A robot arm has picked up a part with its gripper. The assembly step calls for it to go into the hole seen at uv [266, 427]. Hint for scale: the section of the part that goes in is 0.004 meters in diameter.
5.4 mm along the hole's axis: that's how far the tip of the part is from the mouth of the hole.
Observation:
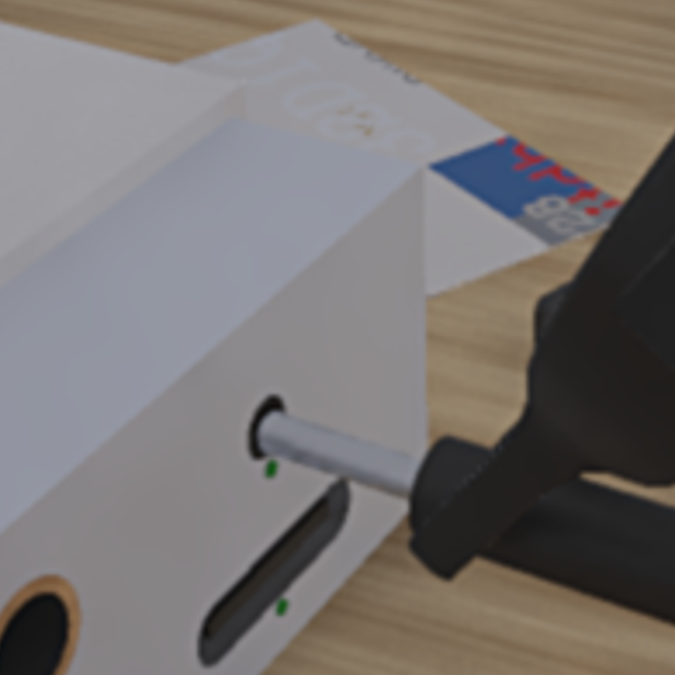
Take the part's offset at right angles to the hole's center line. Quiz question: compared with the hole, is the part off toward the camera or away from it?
Toward it
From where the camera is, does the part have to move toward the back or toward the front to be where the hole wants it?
back
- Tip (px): (266, 430)
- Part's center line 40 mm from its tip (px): (661, 561)
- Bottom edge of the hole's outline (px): (259, 449)
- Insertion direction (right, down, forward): [-0.86, -0.31, 0.41]
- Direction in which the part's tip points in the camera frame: [-0.86, -0.31, 0.41]
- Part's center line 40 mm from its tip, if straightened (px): (661, 561)
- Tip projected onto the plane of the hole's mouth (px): (218, 414)
